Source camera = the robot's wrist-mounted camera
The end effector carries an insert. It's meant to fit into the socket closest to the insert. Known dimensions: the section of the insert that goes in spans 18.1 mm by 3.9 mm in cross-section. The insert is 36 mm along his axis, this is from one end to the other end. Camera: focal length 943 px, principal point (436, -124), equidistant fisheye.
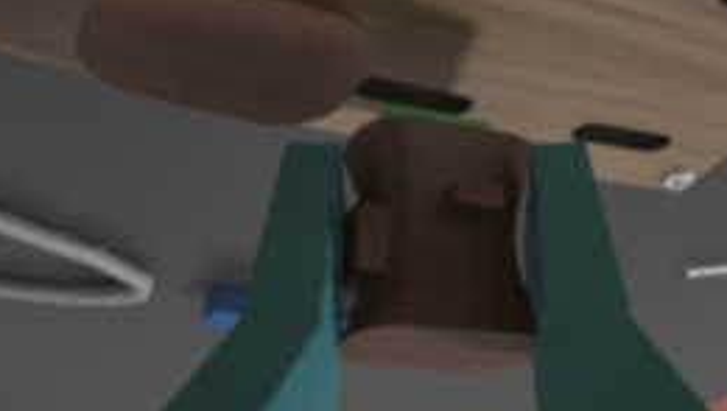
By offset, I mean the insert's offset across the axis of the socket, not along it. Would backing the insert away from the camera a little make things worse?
No
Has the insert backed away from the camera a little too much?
No
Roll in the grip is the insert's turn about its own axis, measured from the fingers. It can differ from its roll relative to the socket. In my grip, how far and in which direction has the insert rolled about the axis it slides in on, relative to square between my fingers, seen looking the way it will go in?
22° clockwise
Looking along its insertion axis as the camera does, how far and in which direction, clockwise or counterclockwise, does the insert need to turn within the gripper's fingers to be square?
It needs to turn 22° counterclockwise in the fingers.
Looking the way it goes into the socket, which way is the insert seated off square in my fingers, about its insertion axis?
Clockwise
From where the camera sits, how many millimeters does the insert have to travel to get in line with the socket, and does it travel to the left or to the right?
3.4 mm, to the left
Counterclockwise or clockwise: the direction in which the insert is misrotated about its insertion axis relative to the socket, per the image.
counterclockwise
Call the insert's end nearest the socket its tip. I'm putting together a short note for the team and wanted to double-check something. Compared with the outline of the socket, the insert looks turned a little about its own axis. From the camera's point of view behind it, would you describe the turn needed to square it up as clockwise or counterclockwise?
Clockwise
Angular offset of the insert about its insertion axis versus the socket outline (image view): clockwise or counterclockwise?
counterclockwise
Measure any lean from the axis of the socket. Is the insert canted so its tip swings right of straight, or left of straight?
Right
